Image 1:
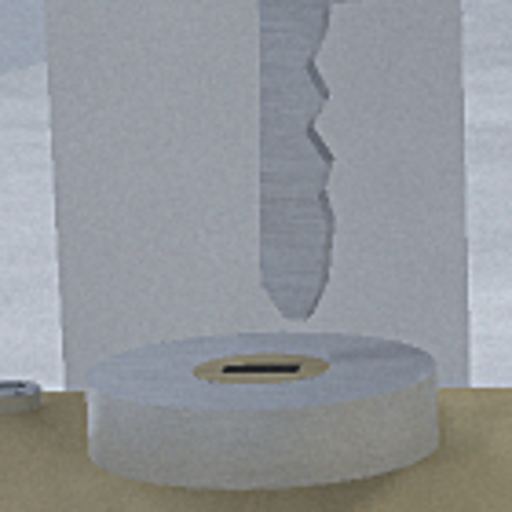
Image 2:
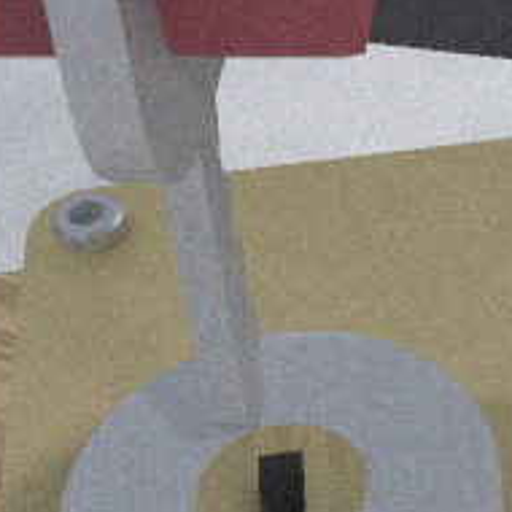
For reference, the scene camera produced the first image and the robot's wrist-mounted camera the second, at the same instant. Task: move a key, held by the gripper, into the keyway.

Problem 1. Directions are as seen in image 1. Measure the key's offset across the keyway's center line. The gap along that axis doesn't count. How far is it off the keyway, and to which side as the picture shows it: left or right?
3.5 mm to the right
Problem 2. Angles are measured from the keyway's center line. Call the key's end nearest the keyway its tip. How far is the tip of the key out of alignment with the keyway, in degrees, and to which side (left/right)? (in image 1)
1.8 degrees, left
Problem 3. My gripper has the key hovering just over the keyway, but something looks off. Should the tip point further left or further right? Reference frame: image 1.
Further right.
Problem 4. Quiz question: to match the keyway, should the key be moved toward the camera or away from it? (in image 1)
Toward it
